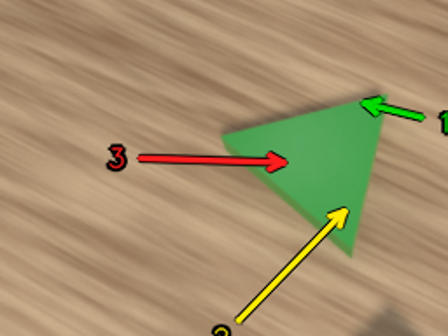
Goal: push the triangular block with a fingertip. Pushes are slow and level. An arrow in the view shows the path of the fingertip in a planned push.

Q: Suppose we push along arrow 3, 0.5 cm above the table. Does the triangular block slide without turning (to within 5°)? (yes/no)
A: no
